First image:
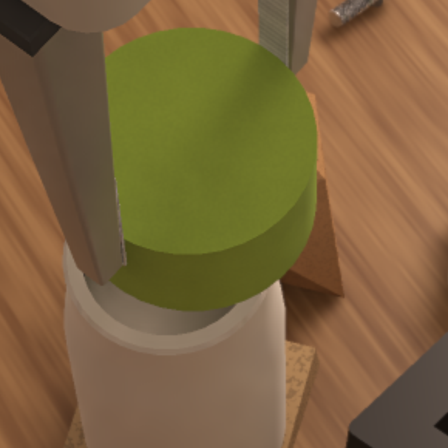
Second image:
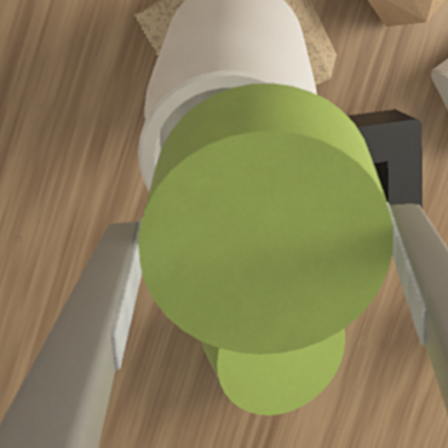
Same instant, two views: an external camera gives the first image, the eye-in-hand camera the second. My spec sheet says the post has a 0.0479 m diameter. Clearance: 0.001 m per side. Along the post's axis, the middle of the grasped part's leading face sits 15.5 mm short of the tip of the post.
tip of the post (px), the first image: [168, 254]
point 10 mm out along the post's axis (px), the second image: [229, 173]
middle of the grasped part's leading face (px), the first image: [194, 199]
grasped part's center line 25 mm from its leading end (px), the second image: [267, 237]
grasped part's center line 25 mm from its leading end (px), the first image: [190, 148]
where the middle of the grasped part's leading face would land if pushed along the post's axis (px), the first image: [196, 229]
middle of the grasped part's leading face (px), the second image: [265, 185]
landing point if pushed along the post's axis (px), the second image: [264, 158]
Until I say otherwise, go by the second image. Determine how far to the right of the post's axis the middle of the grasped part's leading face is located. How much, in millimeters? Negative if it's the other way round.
+8.9
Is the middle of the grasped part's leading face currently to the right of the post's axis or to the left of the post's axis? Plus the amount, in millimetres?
right, 8.9 mm
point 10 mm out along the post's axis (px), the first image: [166, 236]
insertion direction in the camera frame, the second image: [-0.11, -0.32, 0.94]
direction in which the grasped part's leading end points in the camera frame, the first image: [0.06, 0.47, 0.88]
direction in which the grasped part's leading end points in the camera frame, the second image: [-0.11, -0.32, 0.94]
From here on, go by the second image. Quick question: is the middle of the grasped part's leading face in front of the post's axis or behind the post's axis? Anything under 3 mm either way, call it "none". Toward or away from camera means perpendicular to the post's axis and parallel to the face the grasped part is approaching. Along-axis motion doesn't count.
none
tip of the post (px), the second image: [230, 157]
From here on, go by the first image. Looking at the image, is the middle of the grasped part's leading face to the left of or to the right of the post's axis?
right
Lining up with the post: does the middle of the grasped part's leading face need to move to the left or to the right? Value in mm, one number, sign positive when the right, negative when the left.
-6.9
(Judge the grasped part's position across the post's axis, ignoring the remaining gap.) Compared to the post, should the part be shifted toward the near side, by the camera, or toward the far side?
Toward the near side, 5.7 mm.
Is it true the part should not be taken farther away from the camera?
Yes
